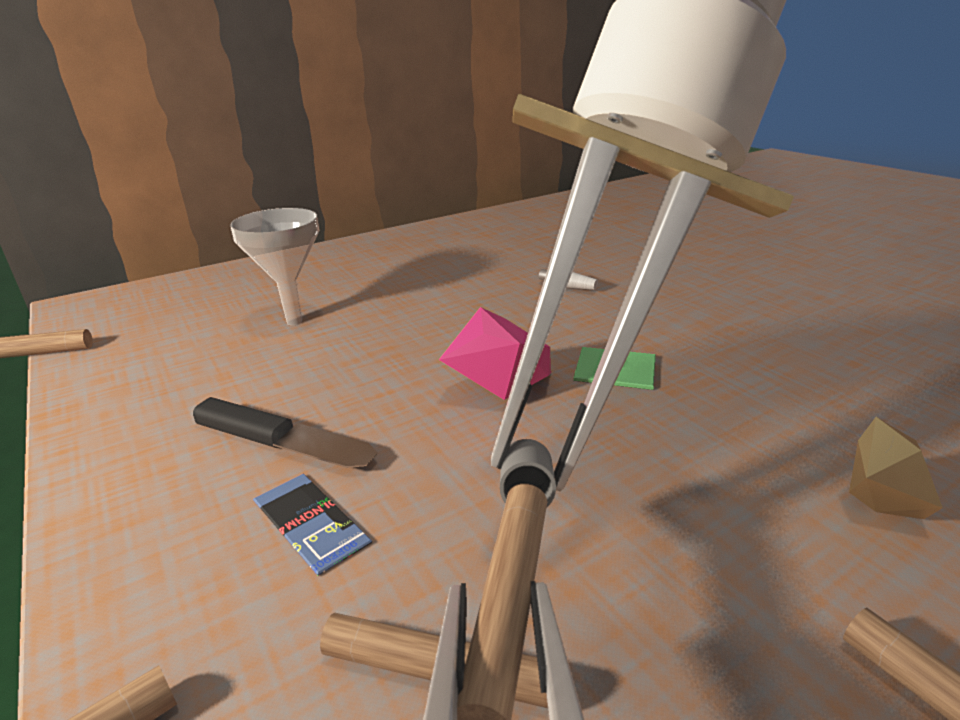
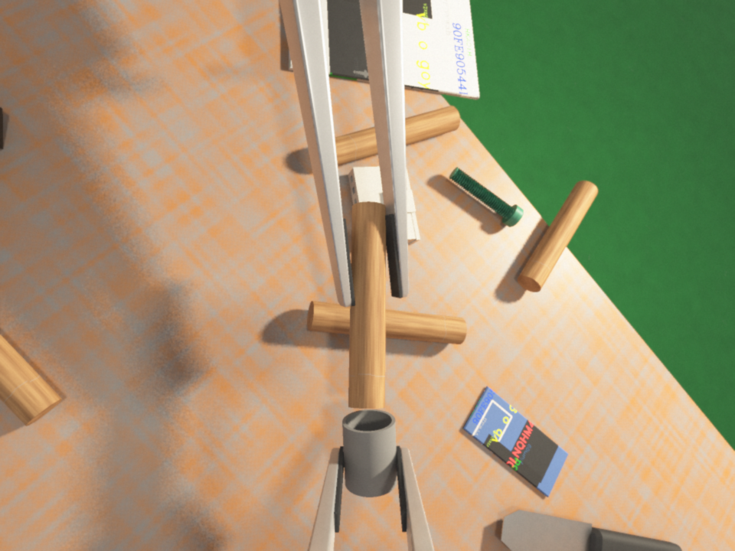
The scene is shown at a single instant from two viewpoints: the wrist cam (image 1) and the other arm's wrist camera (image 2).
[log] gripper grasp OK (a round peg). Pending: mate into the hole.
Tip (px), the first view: (527, 500)
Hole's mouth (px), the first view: (527, 488)
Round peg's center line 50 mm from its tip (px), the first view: (501, 624)
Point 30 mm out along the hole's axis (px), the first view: (529, 529)
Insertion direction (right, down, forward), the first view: [0.06, -0.20, 0.98]
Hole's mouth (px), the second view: (368, 420)
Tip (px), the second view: (366, 407)
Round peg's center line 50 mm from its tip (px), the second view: (368, 273)
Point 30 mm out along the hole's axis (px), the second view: (365, 340)
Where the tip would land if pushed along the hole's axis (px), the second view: (367, 417)
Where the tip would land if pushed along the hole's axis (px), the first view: (527, 495)
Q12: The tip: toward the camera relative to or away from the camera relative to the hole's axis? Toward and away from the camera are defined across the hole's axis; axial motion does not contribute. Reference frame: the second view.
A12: Away
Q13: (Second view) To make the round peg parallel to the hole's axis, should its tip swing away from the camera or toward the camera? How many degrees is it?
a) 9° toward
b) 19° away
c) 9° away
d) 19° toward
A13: b
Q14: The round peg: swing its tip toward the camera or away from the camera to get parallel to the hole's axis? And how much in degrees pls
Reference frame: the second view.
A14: Away, 19°
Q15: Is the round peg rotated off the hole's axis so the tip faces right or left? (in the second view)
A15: Left
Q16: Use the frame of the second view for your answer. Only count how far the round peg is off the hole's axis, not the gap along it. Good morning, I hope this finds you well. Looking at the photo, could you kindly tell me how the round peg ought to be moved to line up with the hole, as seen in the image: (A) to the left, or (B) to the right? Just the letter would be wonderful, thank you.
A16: B
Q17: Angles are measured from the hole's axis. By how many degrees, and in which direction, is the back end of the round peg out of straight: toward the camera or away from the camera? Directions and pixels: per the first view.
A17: 16°, away from the camera
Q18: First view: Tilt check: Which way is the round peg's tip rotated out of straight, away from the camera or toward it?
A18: The tip is rotated 16° toward the camera.
